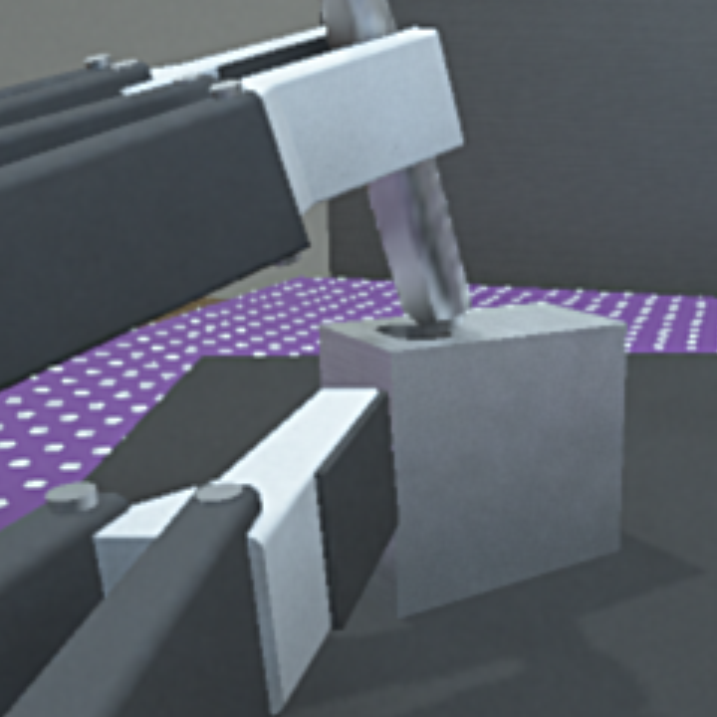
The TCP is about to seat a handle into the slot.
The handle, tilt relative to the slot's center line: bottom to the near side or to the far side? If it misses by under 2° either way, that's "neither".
far side
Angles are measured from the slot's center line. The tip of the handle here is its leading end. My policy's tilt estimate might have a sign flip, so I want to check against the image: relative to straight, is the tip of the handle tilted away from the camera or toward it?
The tip is tilted away from the camera.
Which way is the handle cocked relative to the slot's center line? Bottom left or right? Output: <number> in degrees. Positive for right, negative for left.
+13
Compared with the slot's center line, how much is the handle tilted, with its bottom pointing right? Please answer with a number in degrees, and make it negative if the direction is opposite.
+13
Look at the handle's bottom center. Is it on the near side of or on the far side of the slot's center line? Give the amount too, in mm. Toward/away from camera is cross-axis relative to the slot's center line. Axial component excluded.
Hard to tell from this view: probably between 5.0 mm to the near side and 9.0 mm to the far side. I'd look again from closer, or from another side.
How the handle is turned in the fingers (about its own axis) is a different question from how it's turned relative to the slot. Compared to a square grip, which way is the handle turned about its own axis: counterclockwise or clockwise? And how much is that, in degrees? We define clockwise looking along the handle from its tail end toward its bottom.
counterclockwise, 12°
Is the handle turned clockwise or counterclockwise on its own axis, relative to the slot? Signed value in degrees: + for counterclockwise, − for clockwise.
+13
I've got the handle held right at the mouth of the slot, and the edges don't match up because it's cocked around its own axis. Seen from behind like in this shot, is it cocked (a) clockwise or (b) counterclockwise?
b
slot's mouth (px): (413, 331)
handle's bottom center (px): (441, 323)
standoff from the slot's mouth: 1.2 mm
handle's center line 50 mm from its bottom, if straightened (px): (438, 81)
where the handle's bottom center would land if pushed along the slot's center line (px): (441, 329)
